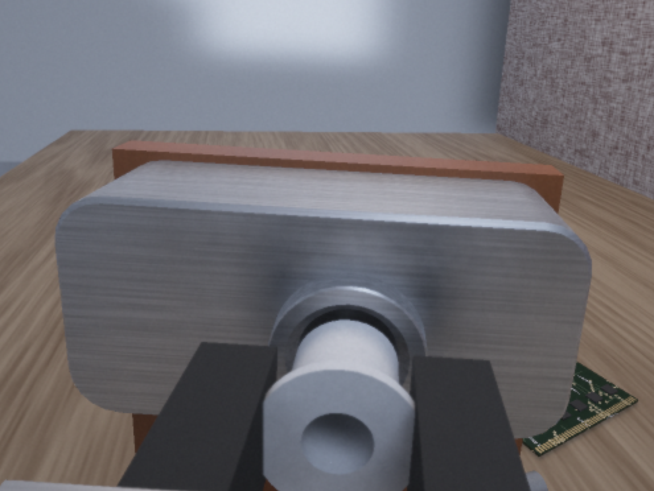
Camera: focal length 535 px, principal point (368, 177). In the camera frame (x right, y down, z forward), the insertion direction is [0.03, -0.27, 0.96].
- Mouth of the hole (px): (346, 360)
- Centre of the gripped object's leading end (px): (346, 366)
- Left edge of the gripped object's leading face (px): (295, 360)
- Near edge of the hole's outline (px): (352, 314)
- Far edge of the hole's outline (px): (341, 404)
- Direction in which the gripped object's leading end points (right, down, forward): [0.03, -0.26, 0.96]
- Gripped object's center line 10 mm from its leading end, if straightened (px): (342, 403)
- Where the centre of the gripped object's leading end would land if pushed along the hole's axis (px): (347, 360)
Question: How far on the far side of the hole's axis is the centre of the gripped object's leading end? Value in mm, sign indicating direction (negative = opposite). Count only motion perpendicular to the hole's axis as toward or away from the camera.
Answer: 0
